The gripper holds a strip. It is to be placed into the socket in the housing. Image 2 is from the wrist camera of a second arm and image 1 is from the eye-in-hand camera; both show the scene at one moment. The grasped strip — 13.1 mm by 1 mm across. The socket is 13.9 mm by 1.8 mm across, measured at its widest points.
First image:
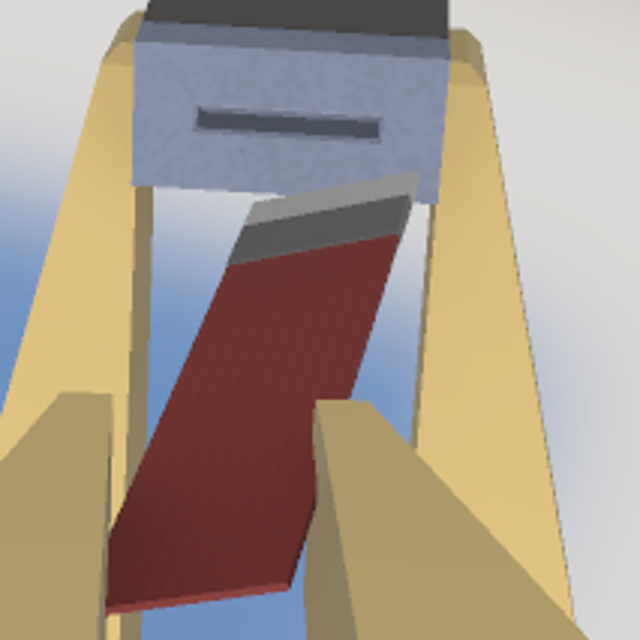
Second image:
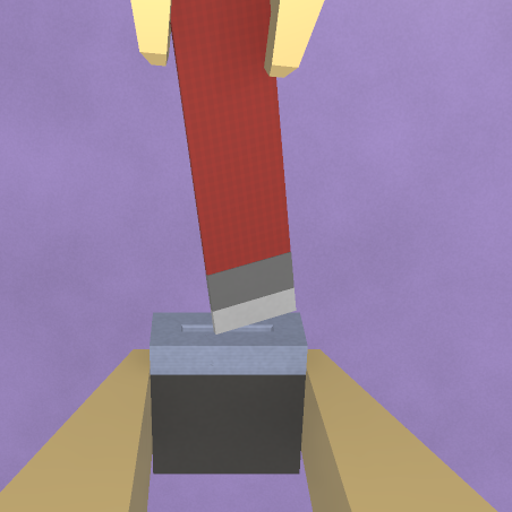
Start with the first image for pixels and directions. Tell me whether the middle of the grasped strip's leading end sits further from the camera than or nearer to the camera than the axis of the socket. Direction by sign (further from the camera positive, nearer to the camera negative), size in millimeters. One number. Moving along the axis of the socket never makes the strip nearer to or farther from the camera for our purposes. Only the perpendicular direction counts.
3.8
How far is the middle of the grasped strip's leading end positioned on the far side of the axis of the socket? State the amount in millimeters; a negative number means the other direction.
3.8
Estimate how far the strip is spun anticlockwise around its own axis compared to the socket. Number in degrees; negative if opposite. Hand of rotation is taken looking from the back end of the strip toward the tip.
19
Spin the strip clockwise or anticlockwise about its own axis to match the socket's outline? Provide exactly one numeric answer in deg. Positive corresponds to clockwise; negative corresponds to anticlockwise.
19
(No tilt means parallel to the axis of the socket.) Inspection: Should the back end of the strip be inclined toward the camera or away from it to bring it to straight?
The back end should be inclined 6° toward the camera.
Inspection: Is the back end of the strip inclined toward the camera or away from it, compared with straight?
The back end is inclined 6° away from the camera.
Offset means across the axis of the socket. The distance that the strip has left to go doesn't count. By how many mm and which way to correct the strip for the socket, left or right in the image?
4.3 mm left
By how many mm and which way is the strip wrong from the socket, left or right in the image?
4.3 mm right
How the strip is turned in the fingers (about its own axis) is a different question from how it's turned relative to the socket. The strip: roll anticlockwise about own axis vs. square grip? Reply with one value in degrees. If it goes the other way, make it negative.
20
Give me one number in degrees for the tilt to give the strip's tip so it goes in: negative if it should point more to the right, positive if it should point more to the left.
+7°
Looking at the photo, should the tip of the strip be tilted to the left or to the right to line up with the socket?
To the left.
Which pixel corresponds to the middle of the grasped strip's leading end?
(335, 192)
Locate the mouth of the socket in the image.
(287, 123)
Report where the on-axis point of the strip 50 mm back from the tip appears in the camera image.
(191, 571)
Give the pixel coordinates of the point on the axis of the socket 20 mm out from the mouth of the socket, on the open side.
(272, 223)
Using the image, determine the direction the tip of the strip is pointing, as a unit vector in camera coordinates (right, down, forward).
[0.22, -0.51, 0.83]
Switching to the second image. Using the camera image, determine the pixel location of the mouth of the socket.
(227, 328)
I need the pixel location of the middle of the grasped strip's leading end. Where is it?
(255, 321)
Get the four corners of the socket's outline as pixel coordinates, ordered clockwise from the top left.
(183, 325), (271, 325), (272, 331), (182, 331)
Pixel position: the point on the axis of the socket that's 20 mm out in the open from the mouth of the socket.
(229, 206)
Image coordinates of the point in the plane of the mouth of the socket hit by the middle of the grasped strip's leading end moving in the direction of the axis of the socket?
(254, 340)
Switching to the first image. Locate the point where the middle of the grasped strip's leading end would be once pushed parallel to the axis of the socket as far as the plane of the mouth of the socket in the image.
(337, 176)
